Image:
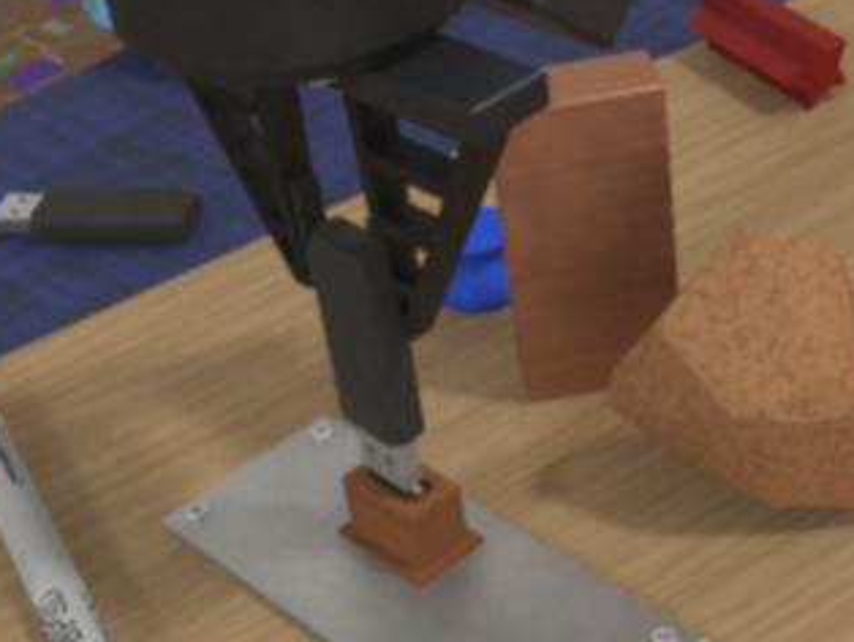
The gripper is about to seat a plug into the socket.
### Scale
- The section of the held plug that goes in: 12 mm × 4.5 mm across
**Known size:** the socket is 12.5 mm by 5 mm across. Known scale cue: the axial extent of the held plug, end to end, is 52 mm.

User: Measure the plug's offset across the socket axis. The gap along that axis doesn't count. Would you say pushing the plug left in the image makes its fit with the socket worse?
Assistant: Yes
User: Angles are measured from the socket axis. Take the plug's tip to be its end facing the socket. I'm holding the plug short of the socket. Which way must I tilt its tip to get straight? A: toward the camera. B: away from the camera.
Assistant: A
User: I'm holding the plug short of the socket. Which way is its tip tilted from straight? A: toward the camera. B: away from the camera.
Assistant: B
